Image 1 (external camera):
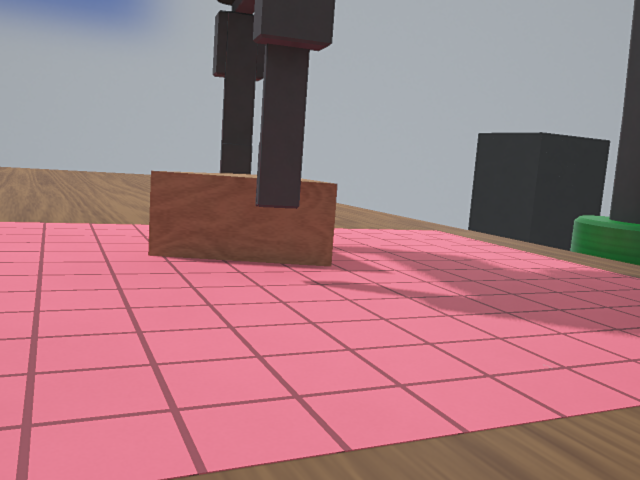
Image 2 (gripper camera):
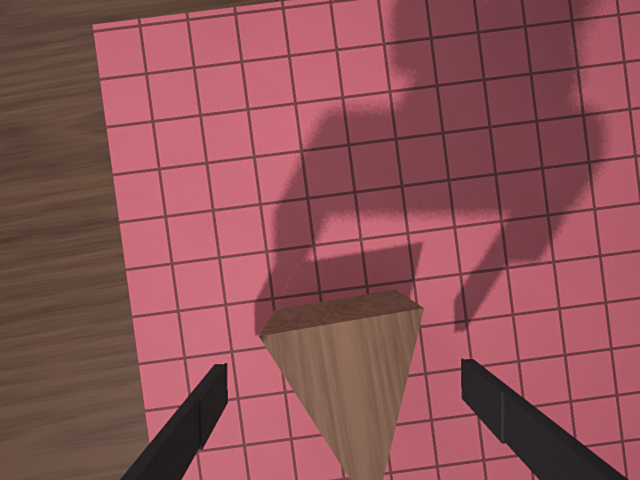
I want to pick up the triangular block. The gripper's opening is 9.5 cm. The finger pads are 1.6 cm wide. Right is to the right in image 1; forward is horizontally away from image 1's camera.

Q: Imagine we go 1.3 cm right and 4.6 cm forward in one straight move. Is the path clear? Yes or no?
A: No
